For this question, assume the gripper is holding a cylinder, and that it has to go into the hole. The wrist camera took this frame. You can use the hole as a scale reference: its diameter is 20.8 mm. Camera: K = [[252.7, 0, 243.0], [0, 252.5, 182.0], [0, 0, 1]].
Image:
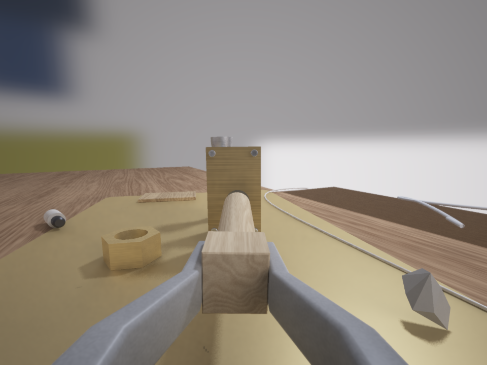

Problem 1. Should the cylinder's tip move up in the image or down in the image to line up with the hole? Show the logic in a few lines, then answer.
Tip at (236, 205), hole at (237, 201)
Gap along the axis ≈ 22.3 mm
Pushed straight in, it lands at (238, 199)
Its miss has a component of 2.3 px up in the image
Scale that way ≈ 1.13 px/mm
Offset = 2.3 / 1.13 = 2.0 mm
Final answer: down

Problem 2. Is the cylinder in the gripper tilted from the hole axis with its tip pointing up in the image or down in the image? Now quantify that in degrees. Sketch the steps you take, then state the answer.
Tip at (236, 205)
50 mm back along its center line: (236, 227)
If it were straight, that would be at (230, 224)
The difference has a component of 2.8 px down in the image
At about 1.65 px/mm, that's 2.8 / 1.65 = 1.7 mm
Its back end leans asin(1.7 / 50) = 2° that way, so its tip points up in the image
Final answer: up, 2°

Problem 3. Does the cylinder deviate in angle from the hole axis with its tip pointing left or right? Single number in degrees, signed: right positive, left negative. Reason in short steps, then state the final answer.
Tip at (236, 205)
50 mm back along its center line: (236, 227)
If it were straight, that would be at (230, 224)
The difference has a component of 5.8 px right
At about 1.71 px/mm, that's 5.8 / 1.71 = 3.4 mm
Its back end leans asin(3.4 / 50) = 4° that way, so its tip points left
Final answer: -4

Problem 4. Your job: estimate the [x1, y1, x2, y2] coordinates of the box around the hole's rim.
[225, 190, 249, 213]

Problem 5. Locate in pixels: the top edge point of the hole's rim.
(237, 190)

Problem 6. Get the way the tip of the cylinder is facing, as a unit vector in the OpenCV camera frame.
[-0.02, -0.17, 0.99]

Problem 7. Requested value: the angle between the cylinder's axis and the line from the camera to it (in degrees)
15°
